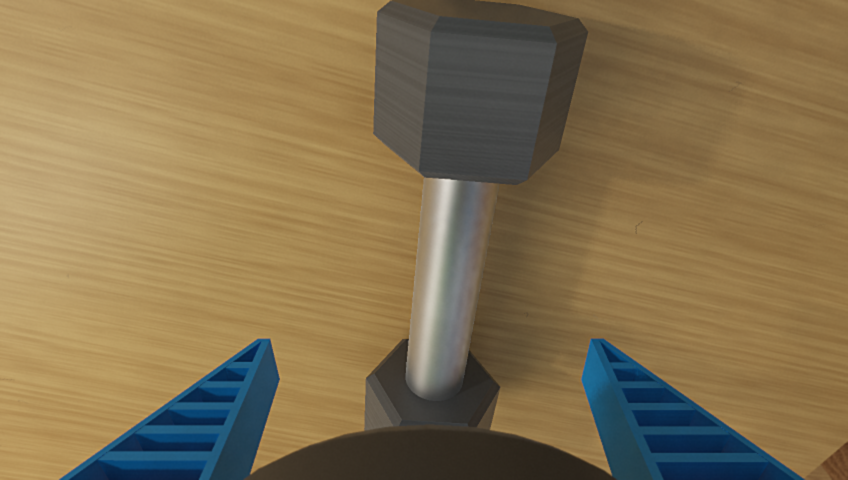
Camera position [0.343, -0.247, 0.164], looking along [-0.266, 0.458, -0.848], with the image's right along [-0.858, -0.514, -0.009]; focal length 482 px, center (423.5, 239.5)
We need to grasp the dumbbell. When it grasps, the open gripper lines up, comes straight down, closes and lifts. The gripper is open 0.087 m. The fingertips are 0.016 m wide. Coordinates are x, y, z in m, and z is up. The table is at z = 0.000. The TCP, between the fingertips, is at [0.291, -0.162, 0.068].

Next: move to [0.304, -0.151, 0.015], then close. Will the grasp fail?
No

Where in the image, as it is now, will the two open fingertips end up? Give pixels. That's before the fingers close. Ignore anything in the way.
[269, 261] and [501, 260]

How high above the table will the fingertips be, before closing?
0.015 m

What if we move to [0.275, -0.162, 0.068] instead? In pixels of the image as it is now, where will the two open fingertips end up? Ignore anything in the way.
[328, 380] and [629, 380]

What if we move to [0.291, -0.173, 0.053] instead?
[303, 297] and [597, 297]
